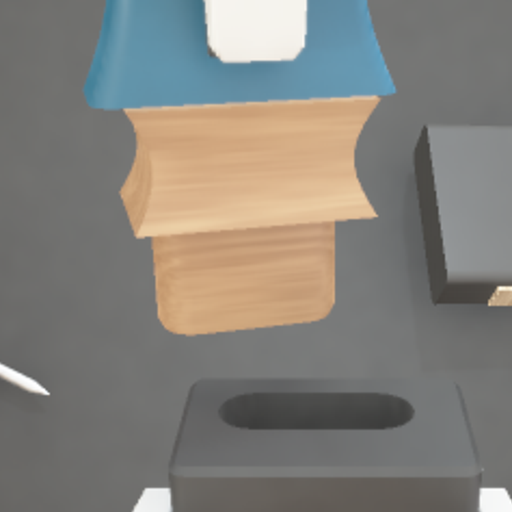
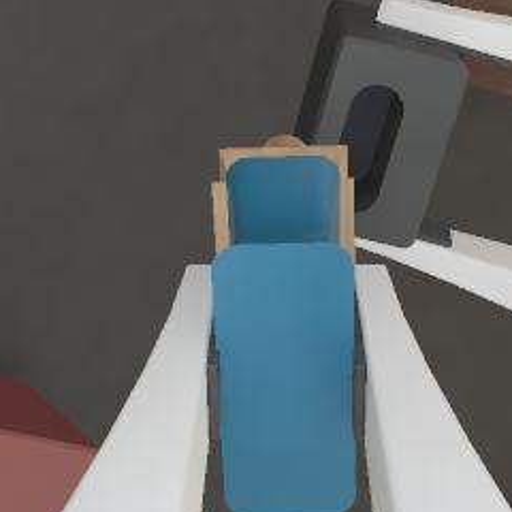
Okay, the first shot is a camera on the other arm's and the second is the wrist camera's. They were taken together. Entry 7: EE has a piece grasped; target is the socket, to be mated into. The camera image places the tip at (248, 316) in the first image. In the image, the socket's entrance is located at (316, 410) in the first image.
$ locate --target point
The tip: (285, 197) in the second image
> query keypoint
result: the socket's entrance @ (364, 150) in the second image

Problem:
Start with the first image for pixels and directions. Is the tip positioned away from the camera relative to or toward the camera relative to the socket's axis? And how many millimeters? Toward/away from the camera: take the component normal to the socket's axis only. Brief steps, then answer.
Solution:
The first image: tip at (248, 316), socket at (316, 410)
The second image: tip at (285, 197), socket at (364, 150)
Let g be the gap along the axis, d the offset away from the first image's camera, and s the offset to the right in the first image
s ≈ -10.2 mm
In the first image it looks 14.8 mm out along the axis: 0.88 g + 0.48 d + 0.02 s = 14.8
In the second image it looks -17.7 mm across the axis (right is positive): -0.9 d + 0.44 s = -17.7
Solving: g = 9.0 mm, d = 14.7 mm
Final answer: Away, 14.7 mm
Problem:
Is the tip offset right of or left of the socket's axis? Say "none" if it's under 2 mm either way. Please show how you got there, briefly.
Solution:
Tip at (248, 316), socket at (316, 410)
Gap along the axis ≈ 9.1 mm
Pushed straight in, it lands at (249, 368)
Its miss has a component of 65.6 px left
Scale that way ≈ 6.45 px/mm
Offset = 65.6 / 6.45 = 10.2 mm
Final answer: Left
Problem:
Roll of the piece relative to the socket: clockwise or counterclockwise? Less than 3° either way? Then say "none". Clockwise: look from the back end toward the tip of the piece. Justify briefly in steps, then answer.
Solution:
Across its tip, its midline runs from (164, 325) to (327, 307)
Matched to the socket, that would run from (165, 316) to (330, 316)
So it's rolled about 16° counterclockwise
Final answer: Counterclockwise
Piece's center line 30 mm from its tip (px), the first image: (240, 123)
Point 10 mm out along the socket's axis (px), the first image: (316, 349)
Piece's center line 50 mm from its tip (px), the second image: (286, 321)
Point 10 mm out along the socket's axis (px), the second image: (368, 167)
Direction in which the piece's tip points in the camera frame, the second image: [0.00, -0.32, 0.95]
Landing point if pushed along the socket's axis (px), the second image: (285, 181)
